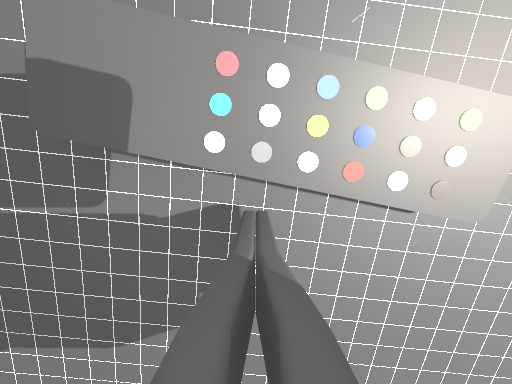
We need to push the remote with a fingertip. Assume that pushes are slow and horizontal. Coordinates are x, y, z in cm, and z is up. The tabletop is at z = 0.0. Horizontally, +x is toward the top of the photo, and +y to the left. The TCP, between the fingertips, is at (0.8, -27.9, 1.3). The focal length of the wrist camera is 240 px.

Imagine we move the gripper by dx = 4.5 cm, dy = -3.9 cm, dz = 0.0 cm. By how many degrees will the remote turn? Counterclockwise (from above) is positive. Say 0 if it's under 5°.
26

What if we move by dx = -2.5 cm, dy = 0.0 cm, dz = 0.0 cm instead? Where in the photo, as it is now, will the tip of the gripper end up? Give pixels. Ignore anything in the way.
(255, 292)
